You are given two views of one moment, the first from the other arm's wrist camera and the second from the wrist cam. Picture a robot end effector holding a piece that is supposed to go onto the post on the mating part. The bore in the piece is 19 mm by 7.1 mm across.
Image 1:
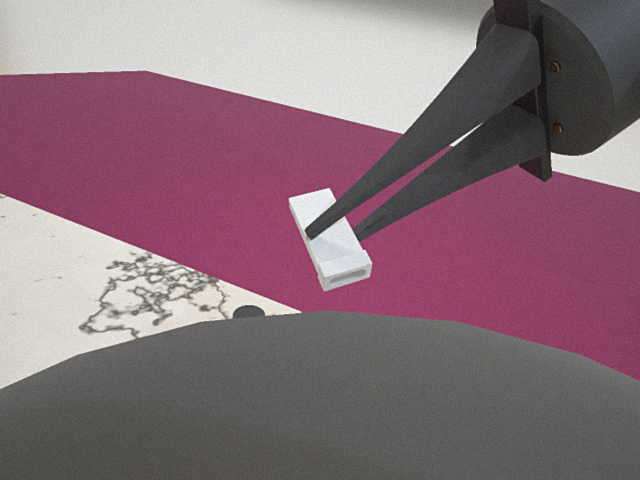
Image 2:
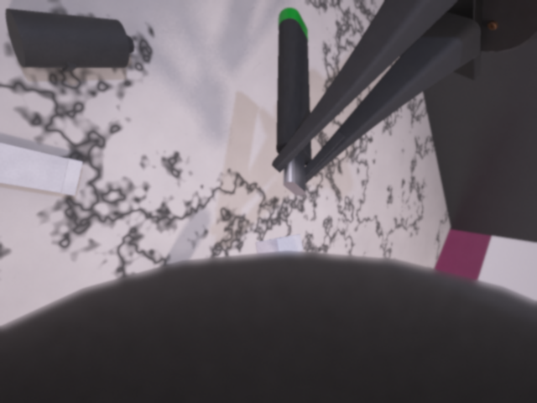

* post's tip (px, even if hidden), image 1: (328, 330)
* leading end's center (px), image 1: (347, 277)
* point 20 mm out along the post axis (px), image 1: (328, 288)
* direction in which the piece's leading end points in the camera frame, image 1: [0.35, 0.74, -0.58]
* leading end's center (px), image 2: (278, 237)
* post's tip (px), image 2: (294, 188)
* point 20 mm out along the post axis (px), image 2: (294, 224)
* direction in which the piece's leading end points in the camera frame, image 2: [-0.17, -0.98, 0.09]
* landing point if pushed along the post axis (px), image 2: (279, 183)
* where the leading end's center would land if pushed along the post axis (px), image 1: (350, 334)

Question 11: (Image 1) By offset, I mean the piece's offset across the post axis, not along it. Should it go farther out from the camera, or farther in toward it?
Farther in toward the camera, 4.5 mm.

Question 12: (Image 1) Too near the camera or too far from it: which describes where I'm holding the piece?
Too far from it.

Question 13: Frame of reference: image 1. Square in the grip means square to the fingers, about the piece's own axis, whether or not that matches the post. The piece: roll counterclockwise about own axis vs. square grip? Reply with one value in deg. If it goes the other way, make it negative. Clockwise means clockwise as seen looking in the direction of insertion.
27.0

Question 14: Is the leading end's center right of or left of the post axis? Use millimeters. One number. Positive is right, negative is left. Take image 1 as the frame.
8.9

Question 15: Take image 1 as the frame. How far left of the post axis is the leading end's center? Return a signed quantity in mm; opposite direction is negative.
-8.9

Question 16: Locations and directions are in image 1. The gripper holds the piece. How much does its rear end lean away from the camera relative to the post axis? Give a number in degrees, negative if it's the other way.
-1.4

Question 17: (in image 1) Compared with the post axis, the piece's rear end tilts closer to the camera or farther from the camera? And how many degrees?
closer, 1.4°

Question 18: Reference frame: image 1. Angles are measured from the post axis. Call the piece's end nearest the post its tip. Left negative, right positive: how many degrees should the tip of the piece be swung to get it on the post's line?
-20.6°

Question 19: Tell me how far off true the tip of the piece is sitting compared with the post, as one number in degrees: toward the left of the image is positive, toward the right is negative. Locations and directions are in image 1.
-20.6°

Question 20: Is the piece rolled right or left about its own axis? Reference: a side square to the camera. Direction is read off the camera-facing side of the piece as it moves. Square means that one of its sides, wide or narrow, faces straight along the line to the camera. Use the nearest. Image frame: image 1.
right

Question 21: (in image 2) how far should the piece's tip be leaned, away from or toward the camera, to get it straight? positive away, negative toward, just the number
+18.1°

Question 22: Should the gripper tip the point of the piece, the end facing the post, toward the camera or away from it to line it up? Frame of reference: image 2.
Away from it
